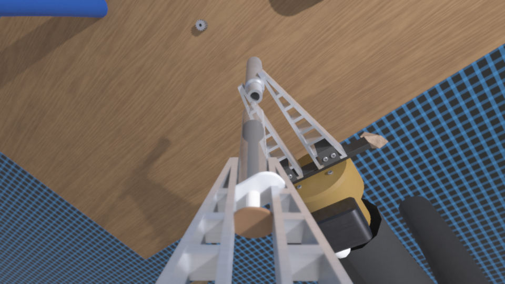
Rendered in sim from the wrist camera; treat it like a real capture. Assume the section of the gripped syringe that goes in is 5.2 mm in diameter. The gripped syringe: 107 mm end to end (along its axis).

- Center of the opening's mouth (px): (254, 96)
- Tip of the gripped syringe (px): (253, 103)
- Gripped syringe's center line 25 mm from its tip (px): (253, 119)
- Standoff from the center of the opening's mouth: 11.5 mm
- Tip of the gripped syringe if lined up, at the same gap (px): (254, 102)
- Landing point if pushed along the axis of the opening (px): (253, 97)
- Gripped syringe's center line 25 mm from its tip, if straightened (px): (253, 118)
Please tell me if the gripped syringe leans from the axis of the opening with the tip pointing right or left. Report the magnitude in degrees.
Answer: 0°
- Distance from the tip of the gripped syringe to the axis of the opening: 1.6 mm
